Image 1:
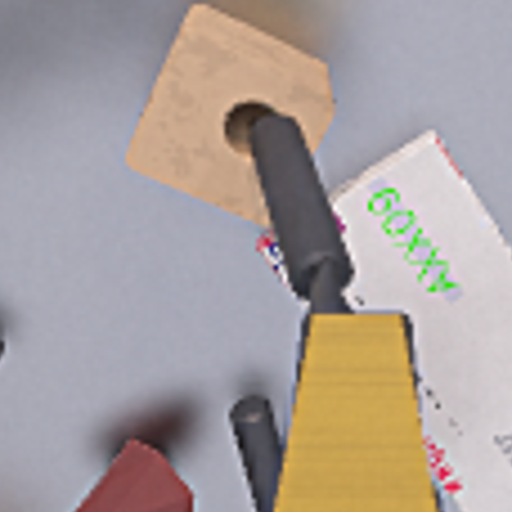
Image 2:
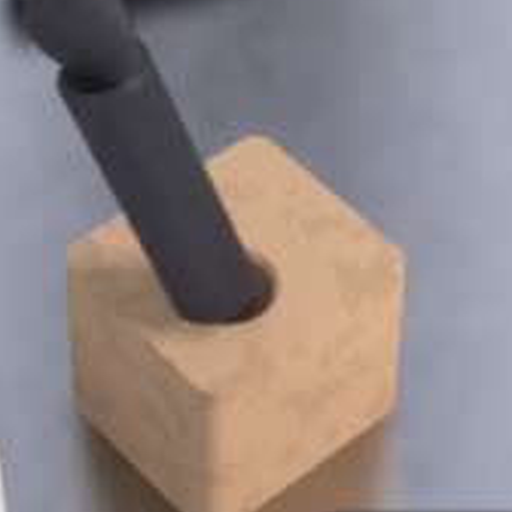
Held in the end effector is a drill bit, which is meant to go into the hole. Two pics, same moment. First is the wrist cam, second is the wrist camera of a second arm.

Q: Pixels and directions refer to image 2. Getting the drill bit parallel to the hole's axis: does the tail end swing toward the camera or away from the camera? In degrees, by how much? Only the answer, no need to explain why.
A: away, 4 degrees

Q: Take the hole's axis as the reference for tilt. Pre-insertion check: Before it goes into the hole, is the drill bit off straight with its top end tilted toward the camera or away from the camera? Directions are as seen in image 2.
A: Its top end is tilted 4° toward the camera.

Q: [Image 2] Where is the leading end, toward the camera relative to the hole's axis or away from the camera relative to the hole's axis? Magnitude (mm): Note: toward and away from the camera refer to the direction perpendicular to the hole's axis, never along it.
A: toward, 3.7 mm

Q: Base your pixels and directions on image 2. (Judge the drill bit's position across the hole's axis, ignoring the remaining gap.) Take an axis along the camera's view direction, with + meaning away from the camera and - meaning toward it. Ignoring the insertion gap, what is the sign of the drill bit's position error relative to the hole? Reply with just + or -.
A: -

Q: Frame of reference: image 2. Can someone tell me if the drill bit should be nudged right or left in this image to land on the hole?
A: It should be nudged right.

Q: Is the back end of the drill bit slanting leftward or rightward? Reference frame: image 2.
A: It slants leftward.

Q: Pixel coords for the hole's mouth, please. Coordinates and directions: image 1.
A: (252, 131)

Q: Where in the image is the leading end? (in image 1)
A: (274, 134)

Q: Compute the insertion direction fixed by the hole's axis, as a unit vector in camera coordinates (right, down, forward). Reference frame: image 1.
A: [-0.08, -0.39, 0.92]

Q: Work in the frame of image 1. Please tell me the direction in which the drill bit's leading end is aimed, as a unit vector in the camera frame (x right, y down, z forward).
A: [-0.25, -0.60, 0.76]

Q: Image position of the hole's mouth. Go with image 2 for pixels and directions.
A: (227, 284)

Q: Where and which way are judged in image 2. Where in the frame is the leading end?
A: (216, 292)

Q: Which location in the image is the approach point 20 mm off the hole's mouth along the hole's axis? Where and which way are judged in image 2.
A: (228, 165)

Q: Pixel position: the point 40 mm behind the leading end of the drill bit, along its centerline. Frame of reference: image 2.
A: (102, 69)

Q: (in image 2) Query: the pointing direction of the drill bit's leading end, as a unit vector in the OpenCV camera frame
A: [0.25, 0.69, 0.68]

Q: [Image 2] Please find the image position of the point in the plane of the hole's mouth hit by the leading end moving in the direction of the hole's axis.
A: (216, 309)

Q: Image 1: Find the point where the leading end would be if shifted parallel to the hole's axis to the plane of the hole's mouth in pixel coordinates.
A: (274, 129)

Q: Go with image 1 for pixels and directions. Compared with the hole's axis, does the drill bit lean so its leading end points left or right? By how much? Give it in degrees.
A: left, 11 degrees
